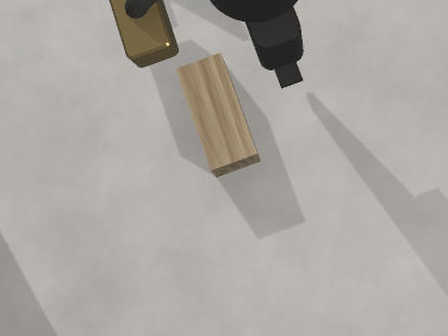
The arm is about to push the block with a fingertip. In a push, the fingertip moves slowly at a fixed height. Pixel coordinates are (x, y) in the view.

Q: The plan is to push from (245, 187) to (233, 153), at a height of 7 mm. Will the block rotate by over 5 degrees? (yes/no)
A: no
